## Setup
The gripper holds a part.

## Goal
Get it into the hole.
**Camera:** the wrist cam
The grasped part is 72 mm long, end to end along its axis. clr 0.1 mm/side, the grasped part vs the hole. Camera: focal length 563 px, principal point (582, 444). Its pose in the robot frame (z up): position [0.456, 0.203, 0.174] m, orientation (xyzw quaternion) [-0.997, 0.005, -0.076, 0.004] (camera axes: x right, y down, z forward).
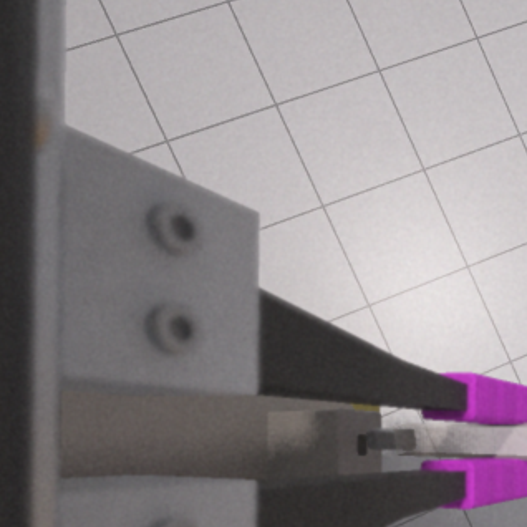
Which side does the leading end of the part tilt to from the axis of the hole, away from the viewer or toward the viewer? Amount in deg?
toward, 3°
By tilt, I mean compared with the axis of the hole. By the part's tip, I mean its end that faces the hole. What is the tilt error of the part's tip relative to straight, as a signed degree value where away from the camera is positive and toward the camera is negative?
-3°
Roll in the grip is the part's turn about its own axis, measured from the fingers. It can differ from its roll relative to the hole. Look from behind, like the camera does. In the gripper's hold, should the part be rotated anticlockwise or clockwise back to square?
It should be rotated clockwise by 12 degrees.
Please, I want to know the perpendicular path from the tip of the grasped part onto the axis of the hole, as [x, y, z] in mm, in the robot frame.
[-1.3, -1.3, 2.2]
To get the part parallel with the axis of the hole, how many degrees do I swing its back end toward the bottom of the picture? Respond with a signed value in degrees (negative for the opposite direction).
-2
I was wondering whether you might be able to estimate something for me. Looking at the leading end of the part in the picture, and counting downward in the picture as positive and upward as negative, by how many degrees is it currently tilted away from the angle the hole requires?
-2°
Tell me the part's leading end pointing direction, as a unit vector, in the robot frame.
[-0.89, 0.03, -0.46]
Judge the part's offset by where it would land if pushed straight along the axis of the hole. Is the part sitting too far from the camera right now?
Yes
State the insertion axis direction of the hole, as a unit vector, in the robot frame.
[-0.86, 0.00, -0.50]
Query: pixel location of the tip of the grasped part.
(371, 439)
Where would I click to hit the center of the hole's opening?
(362, 444)
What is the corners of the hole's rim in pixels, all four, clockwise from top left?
(357, 433), (366, 433), (367, 455), (357, 455)
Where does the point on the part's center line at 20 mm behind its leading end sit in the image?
(447, 440)
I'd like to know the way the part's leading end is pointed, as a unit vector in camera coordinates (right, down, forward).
[-0.95, -0.02, 0.32]
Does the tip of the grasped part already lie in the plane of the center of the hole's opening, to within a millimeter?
yes
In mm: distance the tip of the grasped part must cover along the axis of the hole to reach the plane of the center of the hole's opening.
0.3 mm
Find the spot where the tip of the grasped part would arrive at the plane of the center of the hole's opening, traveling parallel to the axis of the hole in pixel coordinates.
(370, 439)
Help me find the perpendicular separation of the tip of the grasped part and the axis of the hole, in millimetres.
2.8 mm
